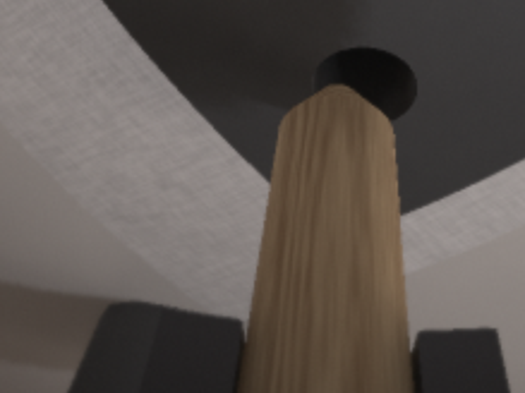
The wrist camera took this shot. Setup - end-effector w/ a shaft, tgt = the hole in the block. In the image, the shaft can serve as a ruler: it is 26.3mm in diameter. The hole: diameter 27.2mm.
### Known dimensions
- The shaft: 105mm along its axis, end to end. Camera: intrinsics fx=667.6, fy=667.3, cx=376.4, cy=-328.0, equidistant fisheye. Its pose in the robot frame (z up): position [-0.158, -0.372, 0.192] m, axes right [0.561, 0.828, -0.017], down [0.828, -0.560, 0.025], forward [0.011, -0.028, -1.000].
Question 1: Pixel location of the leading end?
(338, 98)
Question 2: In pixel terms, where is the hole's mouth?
(364, 88)
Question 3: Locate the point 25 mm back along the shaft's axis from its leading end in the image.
(335, 163)
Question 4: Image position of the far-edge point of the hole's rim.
(360, 126)
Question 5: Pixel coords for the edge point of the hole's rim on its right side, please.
(417, 91)
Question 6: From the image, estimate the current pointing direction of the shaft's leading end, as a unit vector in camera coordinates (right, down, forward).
[-0.02, -0.03, 1.00]
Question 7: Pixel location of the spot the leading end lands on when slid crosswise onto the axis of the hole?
(363, 101)
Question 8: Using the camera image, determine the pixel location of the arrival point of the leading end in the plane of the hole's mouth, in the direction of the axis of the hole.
(339, 85)
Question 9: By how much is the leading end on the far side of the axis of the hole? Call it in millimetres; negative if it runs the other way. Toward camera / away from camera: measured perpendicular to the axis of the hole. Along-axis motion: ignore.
0
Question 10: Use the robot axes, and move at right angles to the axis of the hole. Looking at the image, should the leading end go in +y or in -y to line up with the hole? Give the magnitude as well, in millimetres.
5 mm +y
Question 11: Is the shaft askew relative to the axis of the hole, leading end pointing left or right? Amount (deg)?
2° left
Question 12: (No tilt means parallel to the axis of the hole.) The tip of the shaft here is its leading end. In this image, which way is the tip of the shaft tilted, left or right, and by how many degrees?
Left, 2 degrees
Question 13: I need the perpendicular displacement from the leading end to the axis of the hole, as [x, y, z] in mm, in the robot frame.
[4.2, 4.7, 0.0]
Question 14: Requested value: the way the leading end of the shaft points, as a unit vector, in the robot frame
[-0.03, -0.03, -1.00]
